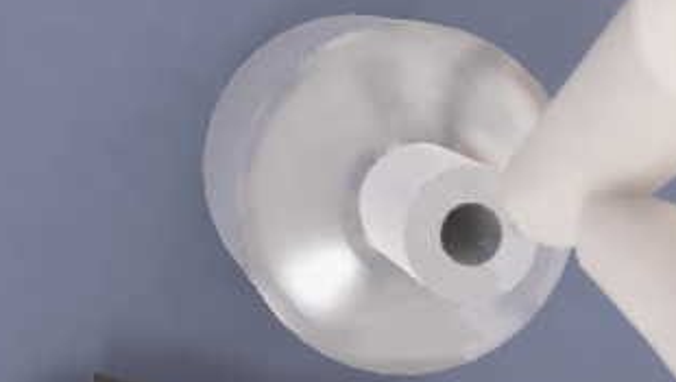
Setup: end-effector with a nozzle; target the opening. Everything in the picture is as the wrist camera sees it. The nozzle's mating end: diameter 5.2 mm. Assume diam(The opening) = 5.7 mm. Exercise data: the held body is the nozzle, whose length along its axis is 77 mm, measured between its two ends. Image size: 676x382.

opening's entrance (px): (471, 234)
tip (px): (517, 231)
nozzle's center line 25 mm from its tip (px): (561, 187)
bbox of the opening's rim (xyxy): [440, 202, 502, 266]
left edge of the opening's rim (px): (440, 235)
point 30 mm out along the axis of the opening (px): (557, 285)
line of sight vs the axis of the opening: 14°
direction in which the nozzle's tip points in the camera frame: [-0.04, 0.27, 0.96]

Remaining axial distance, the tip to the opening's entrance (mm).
Can't tell exactly when looking along the axis: probably 14 to 34 mm. A look from the side would help.
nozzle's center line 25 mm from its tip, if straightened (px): (607, 278)
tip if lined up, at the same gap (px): (535, 272)
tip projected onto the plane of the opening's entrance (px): (456, 199)

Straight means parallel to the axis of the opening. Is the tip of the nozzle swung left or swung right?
It's swung right.

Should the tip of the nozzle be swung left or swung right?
It should be swung left.

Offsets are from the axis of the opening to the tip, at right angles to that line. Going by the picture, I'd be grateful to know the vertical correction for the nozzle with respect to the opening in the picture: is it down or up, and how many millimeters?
Down, 3 mm

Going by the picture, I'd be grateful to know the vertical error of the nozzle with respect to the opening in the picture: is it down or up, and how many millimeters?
Up, 3 mm

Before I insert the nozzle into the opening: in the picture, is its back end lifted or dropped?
Lifted

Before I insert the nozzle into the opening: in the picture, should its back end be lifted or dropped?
Dropped
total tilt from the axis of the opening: 15°
